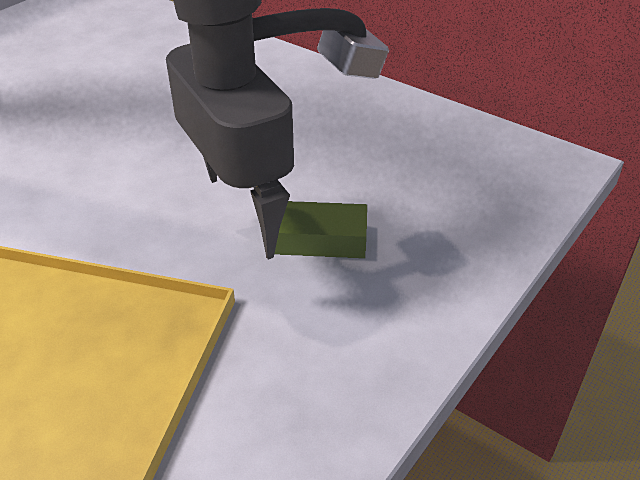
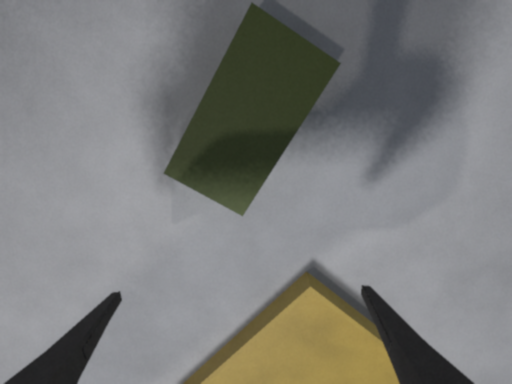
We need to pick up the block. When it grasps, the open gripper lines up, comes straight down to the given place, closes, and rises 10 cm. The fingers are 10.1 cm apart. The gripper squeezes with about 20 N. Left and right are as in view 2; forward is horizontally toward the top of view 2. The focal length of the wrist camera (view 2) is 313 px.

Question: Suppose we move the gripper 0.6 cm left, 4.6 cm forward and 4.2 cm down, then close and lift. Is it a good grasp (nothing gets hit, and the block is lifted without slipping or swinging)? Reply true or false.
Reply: true
